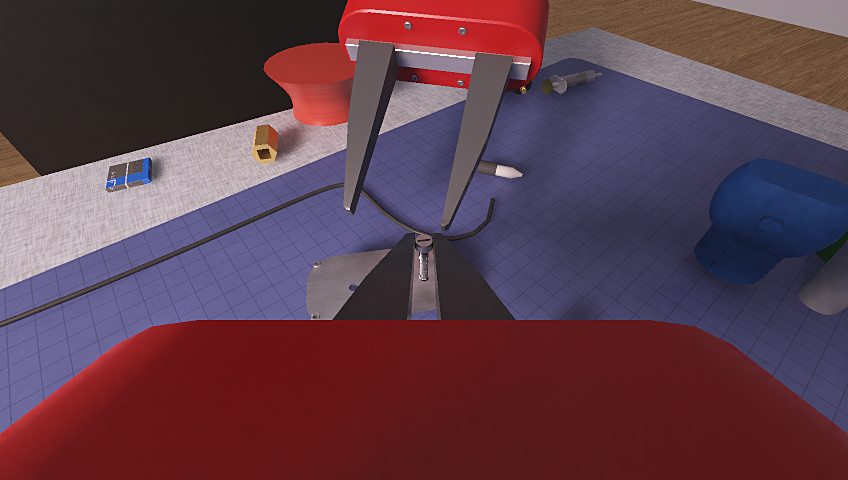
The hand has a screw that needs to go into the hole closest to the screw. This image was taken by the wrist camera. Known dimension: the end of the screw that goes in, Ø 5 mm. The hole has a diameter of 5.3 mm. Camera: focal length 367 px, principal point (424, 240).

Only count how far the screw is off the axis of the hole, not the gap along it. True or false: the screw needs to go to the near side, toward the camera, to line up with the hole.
False
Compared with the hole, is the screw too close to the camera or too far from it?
Too close
